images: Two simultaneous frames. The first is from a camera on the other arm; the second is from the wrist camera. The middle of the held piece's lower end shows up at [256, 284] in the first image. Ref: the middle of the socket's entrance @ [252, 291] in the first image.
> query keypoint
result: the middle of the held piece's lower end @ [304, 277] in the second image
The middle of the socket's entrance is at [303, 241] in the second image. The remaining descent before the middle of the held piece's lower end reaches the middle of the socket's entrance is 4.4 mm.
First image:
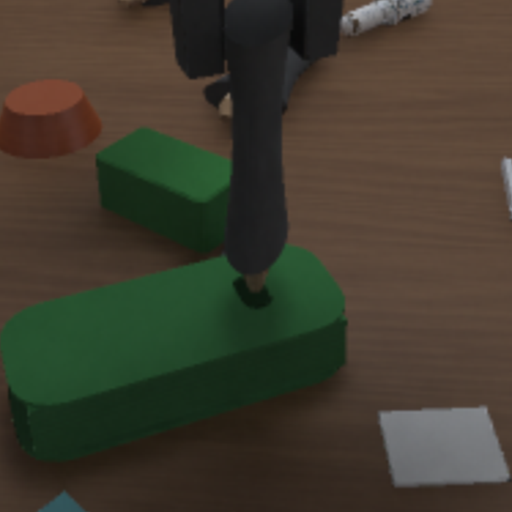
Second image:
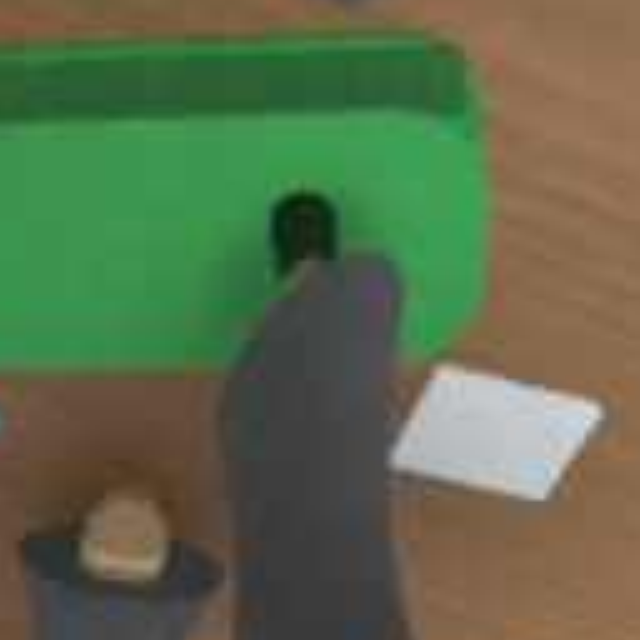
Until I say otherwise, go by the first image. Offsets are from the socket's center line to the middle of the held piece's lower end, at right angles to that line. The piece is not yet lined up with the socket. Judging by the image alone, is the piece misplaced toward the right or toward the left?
Toward the right
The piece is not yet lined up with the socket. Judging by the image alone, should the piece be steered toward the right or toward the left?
Toward the left
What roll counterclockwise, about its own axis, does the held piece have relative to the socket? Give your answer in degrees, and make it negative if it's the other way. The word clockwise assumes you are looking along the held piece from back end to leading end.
-28
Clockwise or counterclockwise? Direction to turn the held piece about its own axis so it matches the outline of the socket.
counterclockwise
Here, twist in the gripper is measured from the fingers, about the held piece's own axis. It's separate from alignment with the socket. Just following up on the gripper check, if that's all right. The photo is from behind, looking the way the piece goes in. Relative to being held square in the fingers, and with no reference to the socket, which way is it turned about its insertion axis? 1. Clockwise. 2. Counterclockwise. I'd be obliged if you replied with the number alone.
1
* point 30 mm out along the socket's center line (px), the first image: [250, 206]
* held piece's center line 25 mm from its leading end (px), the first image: [256, 213]
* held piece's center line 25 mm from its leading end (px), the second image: [306, 401]
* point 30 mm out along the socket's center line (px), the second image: [299, 389]
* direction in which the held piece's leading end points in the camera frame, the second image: [0.04, -0.79, 0.62]
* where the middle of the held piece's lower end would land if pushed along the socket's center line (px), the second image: [305, 257]
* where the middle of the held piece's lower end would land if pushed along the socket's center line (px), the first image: [256, 296]
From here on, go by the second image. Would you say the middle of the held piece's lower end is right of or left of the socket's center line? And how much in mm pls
0 mm
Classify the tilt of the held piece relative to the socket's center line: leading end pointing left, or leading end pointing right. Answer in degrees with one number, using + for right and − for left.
-1
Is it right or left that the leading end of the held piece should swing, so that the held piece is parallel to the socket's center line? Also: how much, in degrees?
1 deg right
